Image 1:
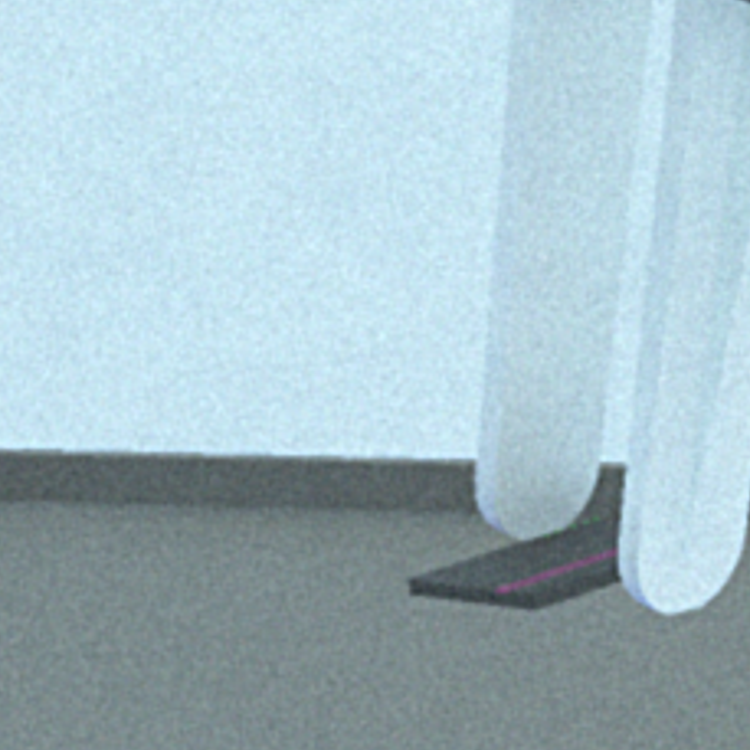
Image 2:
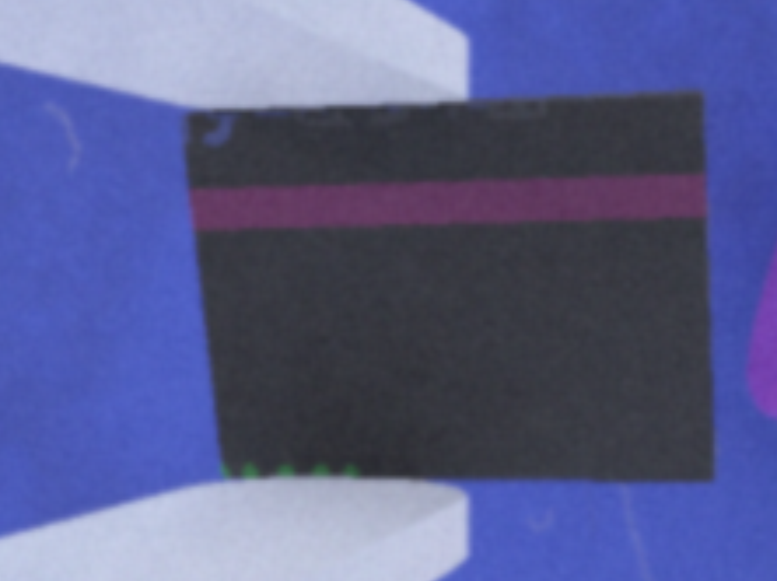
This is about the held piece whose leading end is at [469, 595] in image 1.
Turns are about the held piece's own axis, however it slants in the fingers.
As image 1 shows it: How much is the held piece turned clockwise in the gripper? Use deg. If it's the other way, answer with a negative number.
-16
